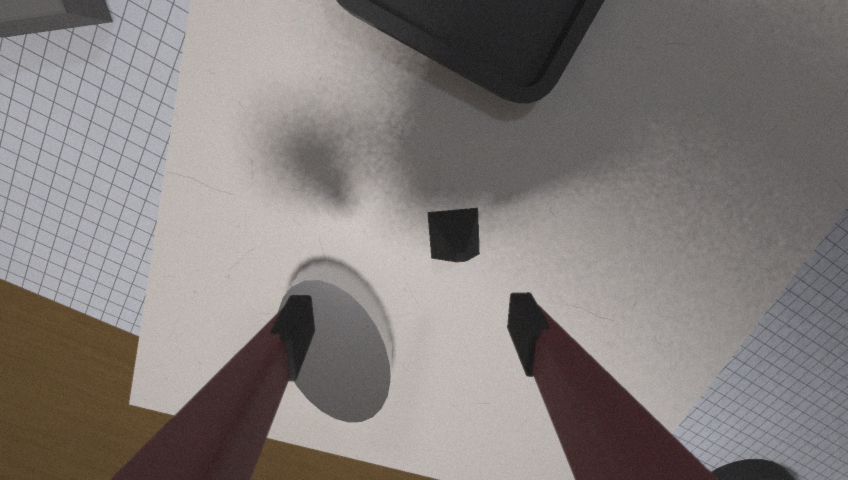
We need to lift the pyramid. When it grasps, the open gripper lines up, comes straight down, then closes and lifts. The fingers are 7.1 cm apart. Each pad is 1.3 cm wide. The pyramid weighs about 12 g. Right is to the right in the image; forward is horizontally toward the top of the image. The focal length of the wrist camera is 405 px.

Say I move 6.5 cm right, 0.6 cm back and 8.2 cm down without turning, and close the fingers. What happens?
A finger hits the pyramid on the way in.

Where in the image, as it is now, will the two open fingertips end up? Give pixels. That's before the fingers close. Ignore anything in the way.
[463, 243] and [588, 242]
